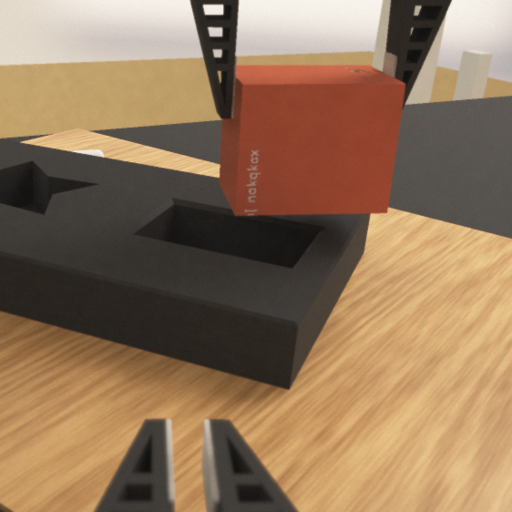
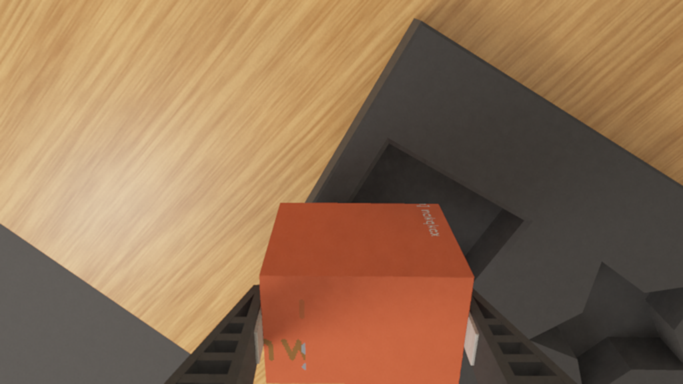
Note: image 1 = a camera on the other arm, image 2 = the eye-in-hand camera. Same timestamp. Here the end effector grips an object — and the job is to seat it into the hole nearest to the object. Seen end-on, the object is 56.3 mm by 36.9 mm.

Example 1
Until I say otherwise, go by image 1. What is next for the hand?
Swing the object's rear end 2 degrees right, pivoting on its leading end. Twist it 29 degrees clockwise, as seen from its rear end. Shift the object 25.9 mm left and 9.2 mm toward the camera. Then slide it straight in.

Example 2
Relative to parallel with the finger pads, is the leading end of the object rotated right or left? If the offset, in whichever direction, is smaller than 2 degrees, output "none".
none

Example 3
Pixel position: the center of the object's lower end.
[298, 197]

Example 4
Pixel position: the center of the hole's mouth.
[227, 229]

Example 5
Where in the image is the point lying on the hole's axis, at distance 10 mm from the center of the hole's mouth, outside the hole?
[229, 205]

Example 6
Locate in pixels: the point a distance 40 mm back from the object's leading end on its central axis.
[308, 93]

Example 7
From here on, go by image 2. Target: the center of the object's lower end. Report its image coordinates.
[358, 248]

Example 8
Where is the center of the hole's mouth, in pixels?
[427, 228]

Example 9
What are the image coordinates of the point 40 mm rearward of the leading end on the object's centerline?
[363, 317]

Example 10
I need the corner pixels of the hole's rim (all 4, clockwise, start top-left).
[389, 144], [526, 222], [461, 301], [332, 234]

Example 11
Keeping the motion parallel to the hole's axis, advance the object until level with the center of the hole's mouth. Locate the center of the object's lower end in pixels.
[358, 232]

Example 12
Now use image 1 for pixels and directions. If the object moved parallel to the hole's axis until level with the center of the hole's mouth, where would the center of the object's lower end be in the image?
[294, 228]
